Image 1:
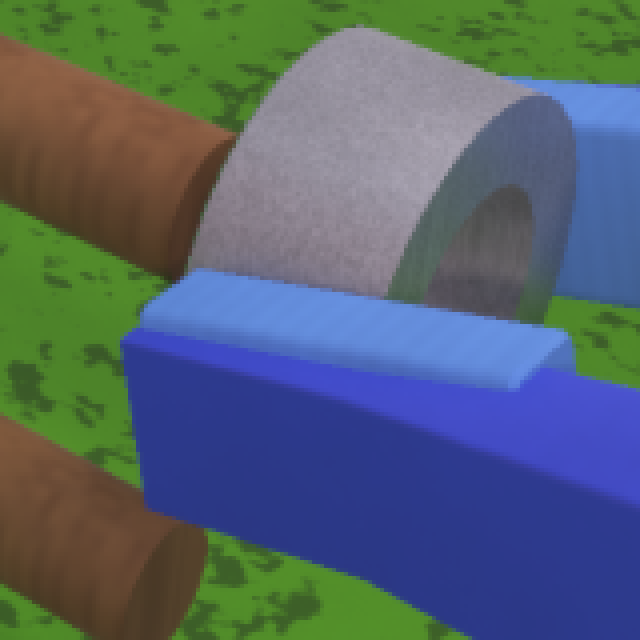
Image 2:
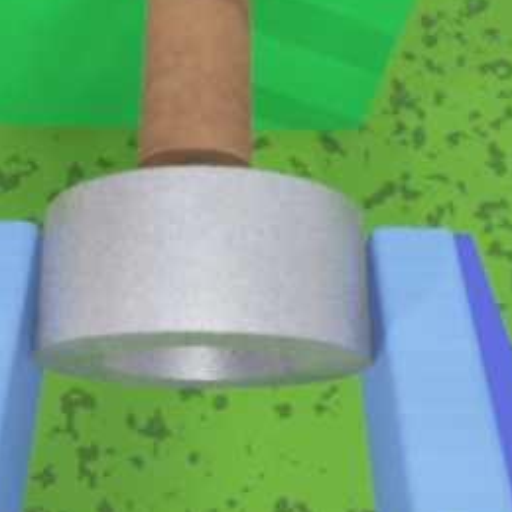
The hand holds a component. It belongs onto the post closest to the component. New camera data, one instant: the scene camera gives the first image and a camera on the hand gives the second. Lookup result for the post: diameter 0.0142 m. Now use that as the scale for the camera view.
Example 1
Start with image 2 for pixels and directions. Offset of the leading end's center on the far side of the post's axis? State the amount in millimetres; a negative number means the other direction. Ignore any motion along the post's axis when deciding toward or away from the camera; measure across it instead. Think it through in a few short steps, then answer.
Image 2: leading end at [204, 223], post at [194, 171]
Image 1: leading end at [293, 230], post at [213, 213]
Let g be the gap along the axis, d the offset away from image 2's camera, and s the offset to the right in image 2
s ≈ 1.3 mm
In image 2 it looks 6.1 mm out along the axis: 0.93 g + 0.37 d = 6.1
In image 1 it looks -1.5 mm across the axis (down is positive): 0.83 d - 0.55 s = -1.5
Solving: g = 6.9 mm, d = -0.9 mm
Answer: -0.9
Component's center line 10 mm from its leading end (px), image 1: [400, 278]
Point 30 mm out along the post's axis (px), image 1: [541, 361]
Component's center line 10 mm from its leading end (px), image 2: [202, 308]
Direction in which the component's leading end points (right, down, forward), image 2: [0.01, -0.89, 0.45]
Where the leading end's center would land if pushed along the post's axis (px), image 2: [205, 168]
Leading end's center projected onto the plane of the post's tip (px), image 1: [222, 198]
